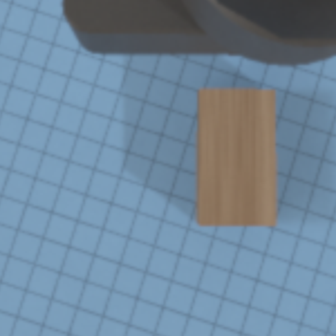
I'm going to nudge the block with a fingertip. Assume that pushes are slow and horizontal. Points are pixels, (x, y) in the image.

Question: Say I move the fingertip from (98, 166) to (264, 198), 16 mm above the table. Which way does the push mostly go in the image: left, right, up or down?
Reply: right

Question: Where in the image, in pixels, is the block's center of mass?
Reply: (235, 157)

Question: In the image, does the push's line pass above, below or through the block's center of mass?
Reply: Below it

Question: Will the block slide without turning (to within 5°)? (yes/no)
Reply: no
